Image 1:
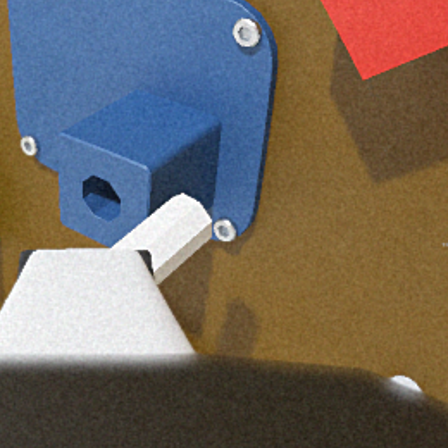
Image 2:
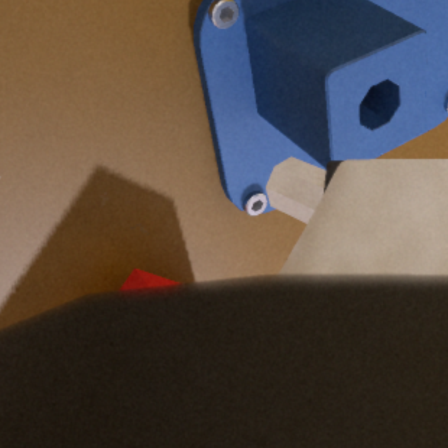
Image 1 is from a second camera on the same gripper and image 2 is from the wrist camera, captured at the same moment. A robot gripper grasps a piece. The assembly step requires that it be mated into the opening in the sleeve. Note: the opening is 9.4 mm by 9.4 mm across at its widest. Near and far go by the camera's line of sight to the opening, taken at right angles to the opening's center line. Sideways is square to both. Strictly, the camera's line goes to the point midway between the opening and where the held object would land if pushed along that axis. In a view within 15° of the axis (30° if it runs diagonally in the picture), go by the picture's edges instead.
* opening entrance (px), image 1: (100, 199)
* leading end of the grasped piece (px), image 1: (191, 217)
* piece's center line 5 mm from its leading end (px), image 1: (173, 233)
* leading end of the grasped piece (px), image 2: (288, 184)
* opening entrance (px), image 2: (380, 105)
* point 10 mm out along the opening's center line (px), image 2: (417, 129)
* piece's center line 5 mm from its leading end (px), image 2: (307, 192)
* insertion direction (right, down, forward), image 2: [-0.59, -0.49, 0.65]
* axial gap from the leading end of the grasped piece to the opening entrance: 0.13 cm
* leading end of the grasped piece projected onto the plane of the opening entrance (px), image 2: (284, 180)
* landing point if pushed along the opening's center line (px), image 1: (195, 214)
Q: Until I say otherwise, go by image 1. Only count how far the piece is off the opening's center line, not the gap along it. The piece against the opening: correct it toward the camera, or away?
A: away
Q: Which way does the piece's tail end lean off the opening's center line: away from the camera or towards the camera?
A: away
